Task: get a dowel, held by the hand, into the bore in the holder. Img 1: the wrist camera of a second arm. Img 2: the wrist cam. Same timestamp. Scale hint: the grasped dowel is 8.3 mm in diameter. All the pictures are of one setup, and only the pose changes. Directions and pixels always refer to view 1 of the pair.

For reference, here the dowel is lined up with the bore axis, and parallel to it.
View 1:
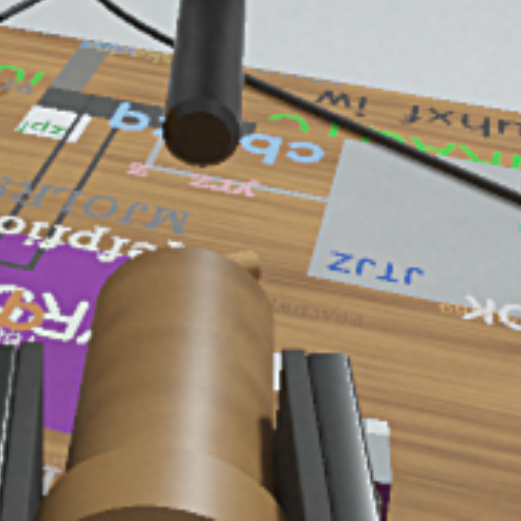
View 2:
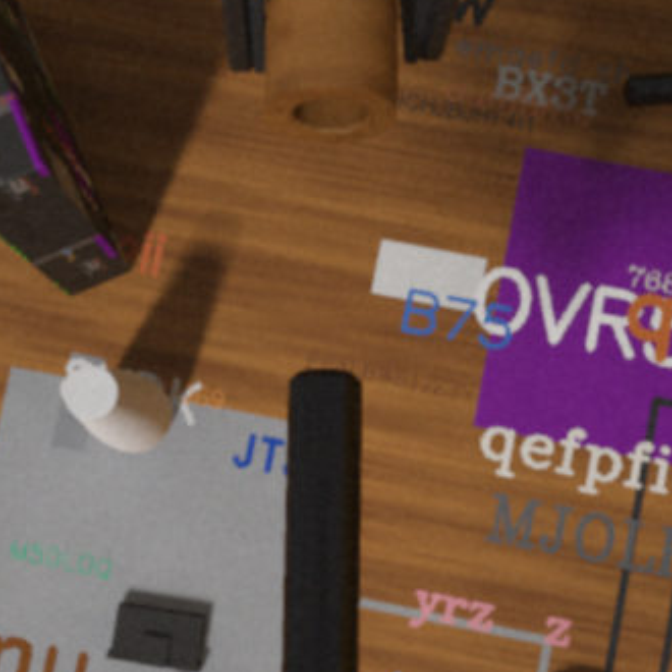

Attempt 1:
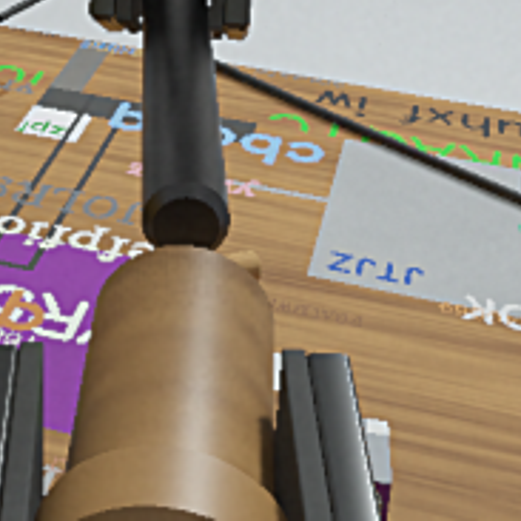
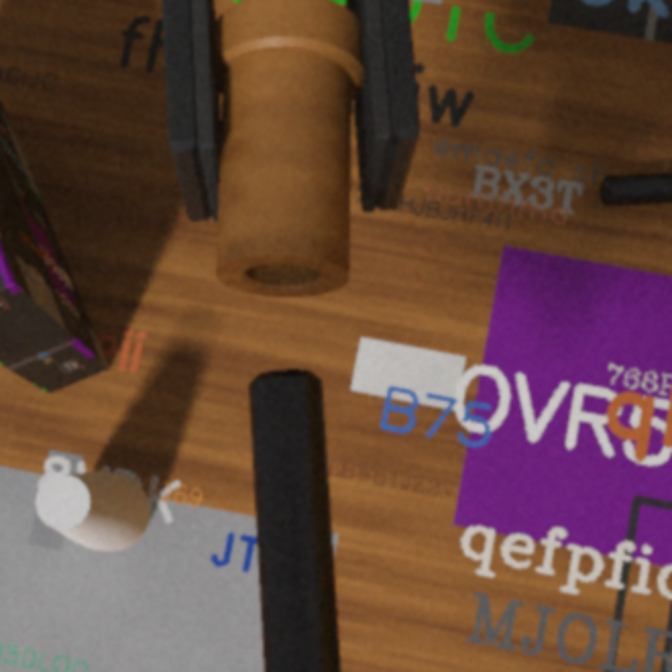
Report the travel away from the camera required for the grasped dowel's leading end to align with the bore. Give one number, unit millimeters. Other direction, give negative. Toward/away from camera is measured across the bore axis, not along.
+1
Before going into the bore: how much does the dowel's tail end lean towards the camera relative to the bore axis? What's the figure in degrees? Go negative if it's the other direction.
-3
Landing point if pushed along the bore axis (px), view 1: (177, 308)

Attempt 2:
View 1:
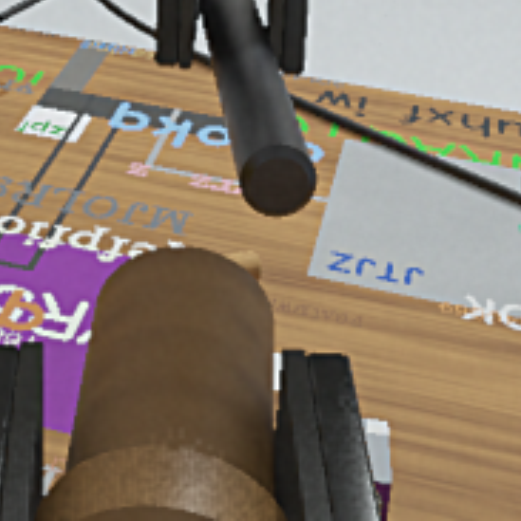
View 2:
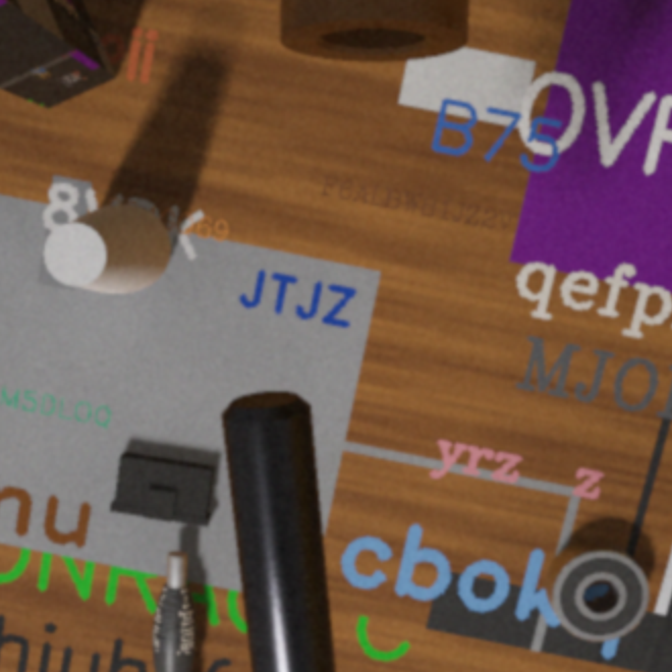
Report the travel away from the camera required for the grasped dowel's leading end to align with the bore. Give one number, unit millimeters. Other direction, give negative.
-5
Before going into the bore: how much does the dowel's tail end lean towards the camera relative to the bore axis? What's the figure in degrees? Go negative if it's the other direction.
-8
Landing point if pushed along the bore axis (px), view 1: (280, 381)
